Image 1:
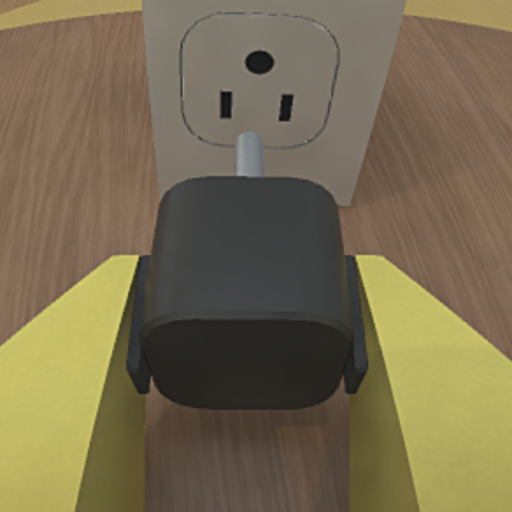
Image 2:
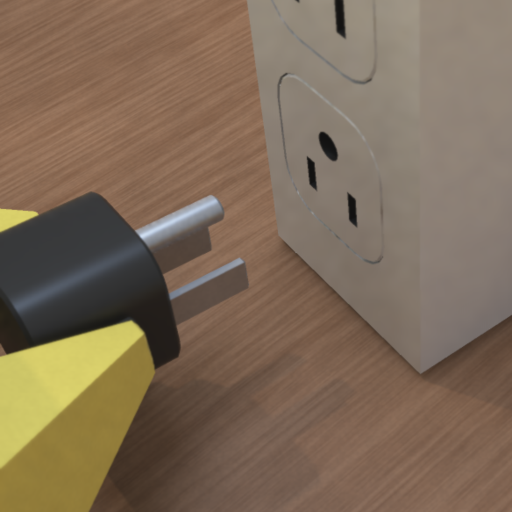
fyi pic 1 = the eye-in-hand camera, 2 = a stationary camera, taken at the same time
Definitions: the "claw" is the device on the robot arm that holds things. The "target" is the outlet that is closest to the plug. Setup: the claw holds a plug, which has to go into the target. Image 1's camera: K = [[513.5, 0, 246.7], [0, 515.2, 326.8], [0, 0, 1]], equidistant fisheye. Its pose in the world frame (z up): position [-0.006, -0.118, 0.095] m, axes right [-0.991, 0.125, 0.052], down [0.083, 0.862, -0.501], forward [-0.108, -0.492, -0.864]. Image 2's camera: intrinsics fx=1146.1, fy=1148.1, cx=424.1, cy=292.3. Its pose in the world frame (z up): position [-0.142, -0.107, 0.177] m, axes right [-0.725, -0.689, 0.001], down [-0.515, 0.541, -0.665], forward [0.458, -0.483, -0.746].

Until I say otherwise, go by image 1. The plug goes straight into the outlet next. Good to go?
No. Turn the plug 3° clockwise, as seen from its tail end. Shift the plug 1.8 mm right and 2.5 mm to the near side. Then guide it straight in.
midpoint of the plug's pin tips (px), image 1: (249, 167)
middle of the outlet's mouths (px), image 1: (257, 86)
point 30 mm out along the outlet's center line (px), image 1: (260, 186)
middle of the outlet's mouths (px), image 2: (330, 171)
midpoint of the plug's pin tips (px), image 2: (223, 231)
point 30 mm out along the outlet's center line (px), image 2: (188, 245)
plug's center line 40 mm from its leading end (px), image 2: (10, 336)
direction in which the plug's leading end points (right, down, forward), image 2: [0.78, -0.45, 0.43]
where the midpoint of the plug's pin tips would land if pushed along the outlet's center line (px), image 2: (325, 177)
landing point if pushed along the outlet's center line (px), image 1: (249, 96)
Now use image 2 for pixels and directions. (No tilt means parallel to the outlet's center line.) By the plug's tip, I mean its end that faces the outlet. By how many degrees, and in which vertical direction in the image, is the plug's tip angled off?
2° down
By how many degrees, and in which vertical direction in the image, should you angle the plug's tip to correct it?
2° up
